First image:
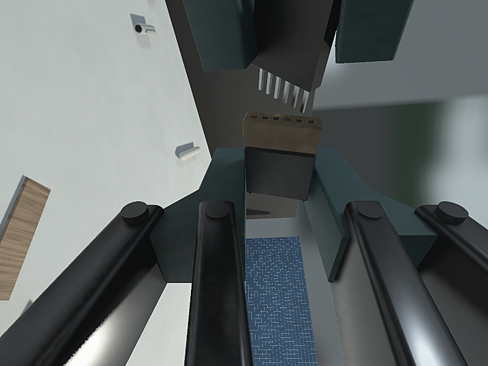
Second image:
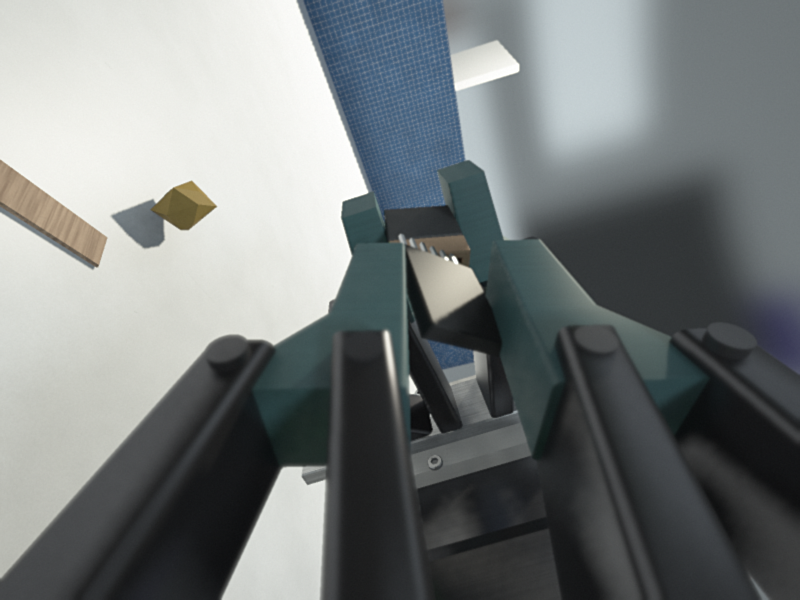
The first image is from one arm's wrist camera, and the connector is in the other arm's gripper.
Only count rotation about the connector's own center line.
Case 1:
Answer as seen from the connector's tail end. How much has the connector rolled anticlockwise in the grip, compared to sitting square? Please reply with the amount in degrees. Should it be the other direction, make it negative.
-31.9
